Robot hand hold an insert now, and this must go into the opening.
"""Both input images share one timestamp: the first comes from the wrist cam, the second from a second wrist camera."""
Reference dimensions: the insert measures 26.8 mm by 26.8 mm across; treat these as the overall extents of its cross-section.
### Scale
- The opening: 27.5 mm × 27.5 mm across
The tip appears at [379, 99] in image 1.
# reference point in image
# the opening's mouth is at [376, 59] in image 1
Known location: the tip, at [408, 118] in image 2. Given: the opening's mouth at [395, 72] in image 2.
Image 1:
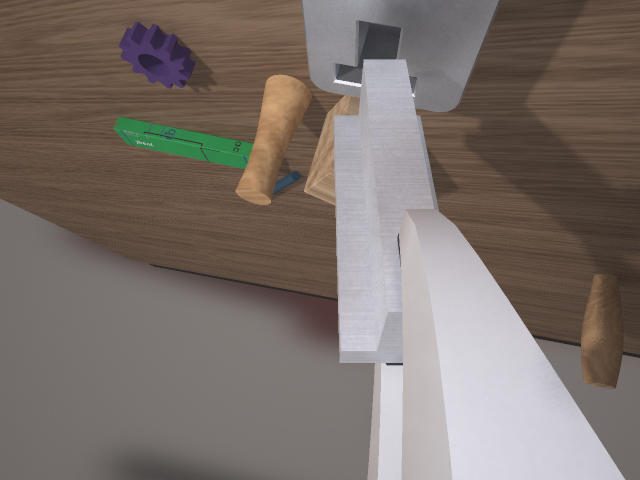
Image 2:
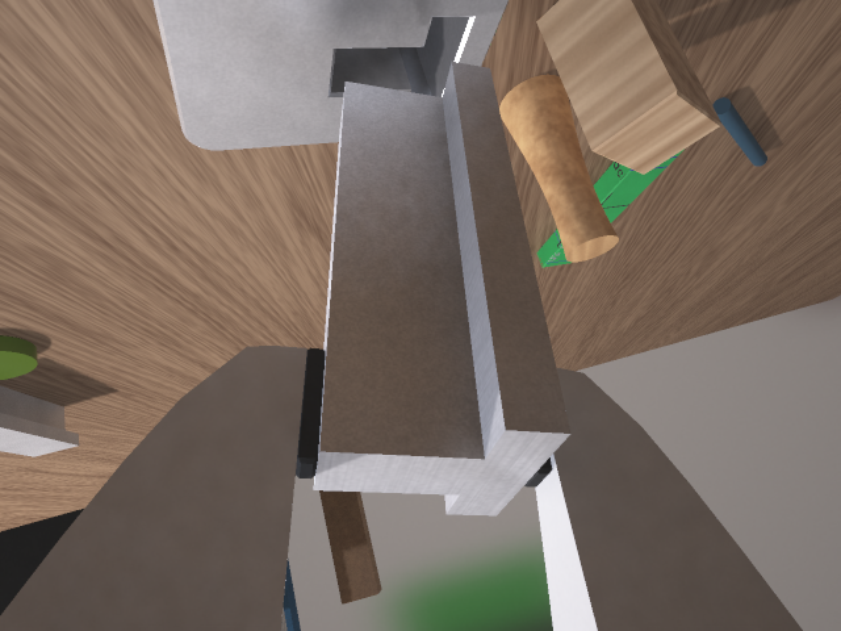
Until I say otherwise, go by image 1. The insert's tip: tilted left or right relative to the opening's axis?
Left

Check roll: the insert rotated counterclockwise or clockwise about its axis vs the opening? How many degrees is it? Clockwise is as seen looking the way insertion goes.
1° clockwise

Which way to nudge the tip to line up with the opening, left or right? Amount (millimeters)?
4 mm left

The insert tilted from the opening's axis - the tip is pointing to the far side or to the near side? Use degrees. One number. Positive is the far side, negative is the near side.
18

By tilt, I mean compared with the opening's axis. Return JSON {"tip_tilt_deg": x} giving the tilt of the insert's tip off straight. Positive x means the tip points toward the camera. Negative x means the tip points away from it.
{"tip_tilt_deg": -18}

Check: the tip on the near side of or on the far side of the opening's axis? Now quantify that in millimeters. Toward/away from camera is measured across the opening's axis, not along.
3 mm to the near side

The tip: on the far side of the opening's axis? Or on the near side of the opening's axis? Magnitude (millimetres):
3 mm to the near side
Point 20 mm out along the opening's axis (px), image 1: [362, 112]
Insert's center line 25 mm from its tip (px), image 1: [386, 159]
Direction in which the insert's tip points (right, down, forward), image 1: [0.00, -0.82, 0.57]
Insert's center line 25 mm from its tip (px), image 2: [412, 200]
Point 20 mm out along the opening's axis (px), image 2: [418, 146]
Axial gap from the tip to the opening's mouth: 16 mm
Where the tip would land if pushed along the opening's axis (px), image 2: [389, 57]
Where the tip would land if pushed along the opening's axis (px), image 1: [390, 57]

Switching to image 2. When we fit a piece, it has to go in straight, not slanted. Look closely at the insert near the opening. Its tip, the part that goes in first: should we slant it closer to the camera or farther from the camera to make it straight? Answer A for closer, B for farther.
A

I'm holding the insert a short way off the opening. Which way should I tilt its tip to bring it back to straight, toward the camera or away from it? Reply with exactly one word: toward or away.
toward
